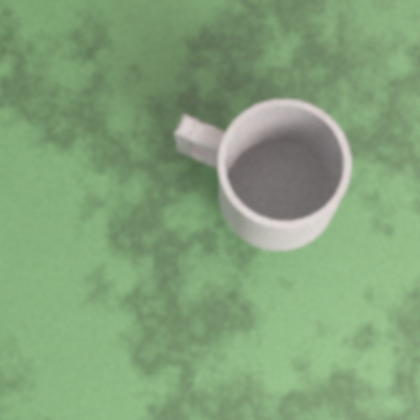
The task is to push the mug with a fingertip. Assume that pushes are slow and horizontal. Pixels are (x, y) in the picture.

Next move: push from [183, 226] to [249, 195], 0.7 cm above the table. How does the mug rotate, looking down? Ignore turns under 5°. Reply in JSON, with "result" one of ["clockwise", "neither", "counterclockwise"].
{"result": "neither"}
